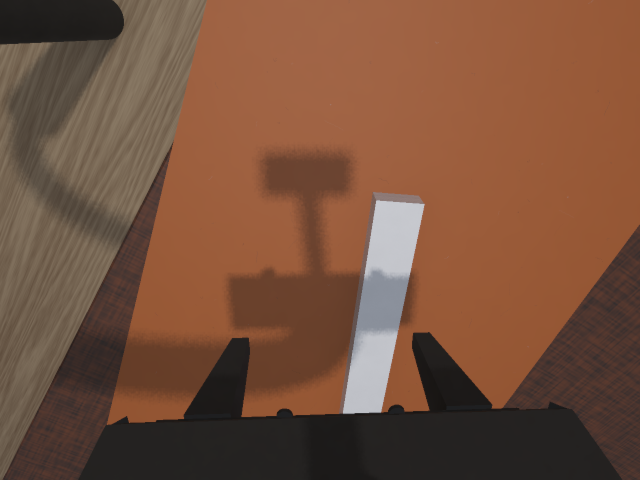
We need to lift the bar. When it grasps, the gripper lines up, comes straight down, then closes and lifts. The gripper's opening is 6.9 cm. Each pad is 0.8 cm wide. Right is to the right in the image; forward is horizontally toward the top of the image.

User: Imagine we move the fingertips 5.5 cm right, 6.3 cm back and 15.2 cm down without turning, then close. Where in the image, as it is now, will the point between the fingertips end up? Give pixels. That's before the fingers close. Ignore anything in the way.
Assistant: [388, 281]

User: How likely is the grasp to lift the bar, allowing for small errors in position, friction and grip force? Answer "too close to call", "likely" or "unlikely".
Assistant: likely

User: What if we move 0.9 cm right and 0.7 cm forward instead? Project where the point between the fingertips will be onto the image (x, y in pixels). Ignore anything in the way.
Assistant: [353, 327]

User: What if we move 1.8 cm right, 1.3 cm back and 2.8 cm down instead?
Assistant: [363, 325]
